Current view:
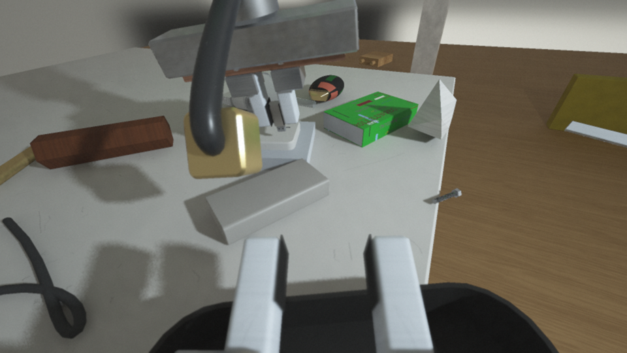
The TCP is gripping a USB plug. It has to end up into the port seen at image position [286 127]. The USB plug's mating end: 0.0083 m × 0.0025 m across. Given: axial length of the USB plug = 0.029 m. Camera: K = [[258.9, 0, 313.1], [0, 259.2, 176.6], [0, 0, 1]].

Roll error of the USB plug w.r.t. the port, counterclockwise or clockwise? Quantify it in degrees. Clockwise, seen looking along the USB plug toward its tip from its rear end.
Hard to tell from this view: somewhere between 19° clockwise and 33° counterclockwise. A closer look or another angle would help.
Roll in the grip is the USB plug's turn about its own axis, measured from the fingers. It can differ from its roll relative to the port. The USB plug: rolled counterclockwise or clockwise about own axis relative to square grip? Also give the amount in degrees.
Can't tell exactly from this view: probably between 44° clockwise and 8° counterclockwise. I'd look again from closer, or from another side.
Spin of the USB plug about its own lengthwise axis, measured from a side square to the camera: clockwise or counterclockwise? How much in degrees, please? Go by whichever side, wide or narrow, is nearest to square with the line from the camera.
Unclear from this view: somewhere between 30° clockwise and 22° counterclockwise. A closer look or another angle would help.
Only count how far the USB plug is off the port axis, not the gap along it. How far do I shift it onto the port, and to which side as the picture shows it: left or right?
4.4 mm to the right
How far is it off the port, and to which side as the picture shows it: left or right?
4.4 mm to the left
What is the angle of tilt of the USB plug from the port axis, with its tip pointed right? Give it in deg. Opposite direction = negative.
+7
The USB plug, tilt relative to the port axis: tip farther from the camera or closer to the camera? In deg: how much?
Farther, 4°
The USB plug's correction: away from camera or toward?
Away from the camera.
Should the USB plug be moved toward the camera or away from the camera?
away from the camera
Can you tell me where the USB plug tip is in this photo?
[282, 131]
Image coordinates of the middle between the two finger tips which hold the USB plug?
[279, 121]
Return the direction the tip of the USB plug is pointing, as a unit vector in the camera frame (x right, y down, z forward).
[0.13, 0.73, 0.67]
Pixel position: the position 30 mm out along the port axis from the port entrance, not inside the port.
[283, 99]
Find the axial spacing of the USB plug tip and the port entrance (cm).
0.93 cm
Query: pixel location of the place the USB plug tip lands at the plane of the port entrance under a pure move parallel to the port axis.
[283, 139]
